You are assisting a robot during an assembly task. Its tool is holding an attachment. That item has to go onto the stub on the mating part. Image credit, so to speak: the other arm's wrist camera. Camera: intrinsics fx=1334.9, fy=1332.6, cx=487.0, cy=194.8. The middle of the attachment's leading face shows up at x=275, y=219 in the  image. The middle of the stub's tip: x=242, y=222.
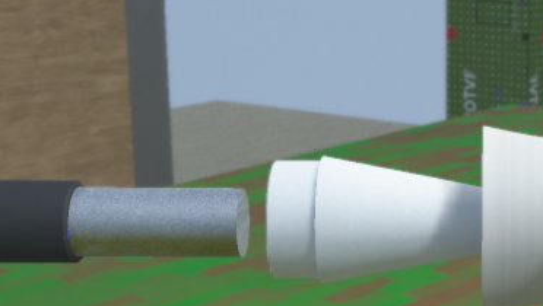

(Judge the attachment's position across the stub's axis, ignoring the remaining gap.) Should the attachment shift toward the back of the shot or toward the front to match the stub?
Toward the back
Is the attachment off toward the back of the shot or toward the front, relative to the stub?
Toward the front
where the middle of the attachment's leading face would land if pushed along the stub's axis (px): x=171, y=218
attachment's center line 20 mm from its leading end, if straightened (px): x=394, y=220
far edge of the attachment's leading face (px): x=284, y=219
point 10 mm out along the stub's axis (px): x=289, y=223
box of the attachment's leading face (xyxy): [265, 161, 284, 277]
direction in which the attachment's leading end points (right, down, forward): [-1.00, -0.01, 0.01]
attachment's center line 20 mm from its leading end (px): x=394, y=220
